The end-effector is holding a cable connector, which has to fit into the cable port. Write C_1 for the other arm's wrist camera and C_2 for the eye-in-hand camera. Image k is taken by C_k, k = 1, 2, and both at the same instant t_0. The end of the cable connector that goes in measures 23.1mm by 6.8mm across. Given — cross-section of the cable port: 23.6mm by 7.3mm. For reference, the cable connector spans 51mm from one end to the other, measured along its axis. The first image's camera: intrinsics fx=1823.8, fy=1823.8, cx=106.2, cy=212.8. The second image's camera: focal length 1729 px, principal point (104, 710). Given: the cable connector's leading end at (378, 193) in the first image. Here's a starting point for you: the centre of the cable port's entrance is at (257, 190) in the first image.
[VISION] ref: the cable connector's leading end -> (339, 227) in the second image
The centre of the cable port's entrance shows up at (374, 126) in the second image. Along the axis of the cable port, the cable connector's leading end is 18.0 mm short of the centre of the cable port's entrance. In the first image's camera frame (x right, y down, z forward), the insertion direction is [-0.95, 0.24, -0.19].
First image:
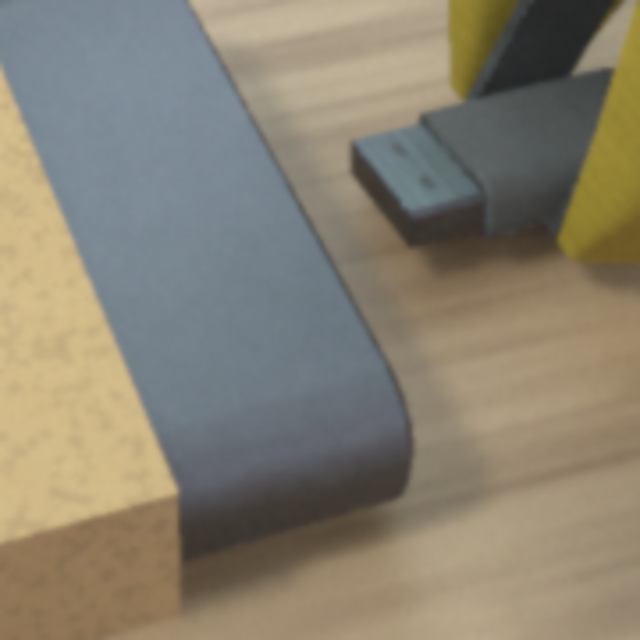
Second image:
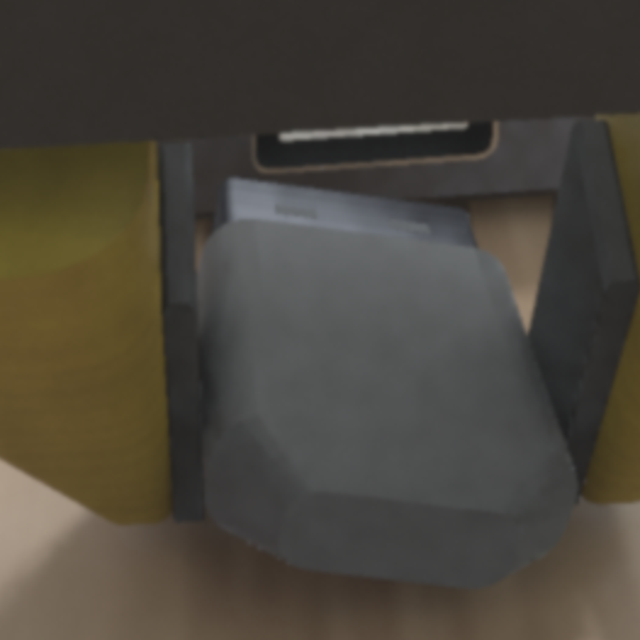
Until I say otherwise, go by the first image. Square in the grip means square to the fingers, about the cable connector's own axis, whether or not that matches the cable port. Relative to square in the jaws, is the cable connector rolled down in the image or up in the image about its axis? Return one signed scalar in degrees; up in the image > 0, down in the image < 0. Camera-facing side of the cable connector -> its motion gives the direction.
11

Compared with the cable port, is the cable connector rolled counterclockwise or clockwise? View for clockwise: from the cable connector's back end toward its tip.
clockwise

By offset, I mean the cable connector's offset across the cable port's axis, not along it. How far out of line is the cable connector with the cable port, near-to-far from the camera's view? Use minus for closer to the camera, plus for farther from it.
-2 mm

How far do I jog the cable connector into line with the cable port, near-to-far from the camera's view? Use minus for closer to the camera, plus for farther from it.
+2 mm

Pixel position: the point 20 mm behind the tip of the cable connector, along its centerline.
(498, 162)

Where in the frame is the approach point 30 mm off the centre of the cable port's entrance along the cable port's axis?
(438, 144)

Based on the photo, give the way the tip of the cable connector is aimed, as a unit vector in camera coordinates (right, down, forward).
[-0.95, 0.24, -0.19]

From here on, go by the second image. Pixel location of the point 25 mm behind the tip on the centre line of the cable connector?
(364, 360)

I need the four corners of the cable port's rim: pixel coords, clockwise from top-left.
(254, 99), (497, 81), (492, 154), (255, 170)

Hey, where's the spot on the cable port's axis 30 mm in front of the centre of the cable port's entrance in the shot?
(408, 261)

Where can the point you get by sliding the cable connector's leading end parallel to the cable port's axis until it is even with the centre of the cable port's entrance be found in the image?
(324, 149)

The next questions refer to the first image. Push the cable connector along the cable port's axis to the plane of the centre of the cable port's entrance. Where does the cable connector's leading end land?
(268, 221)
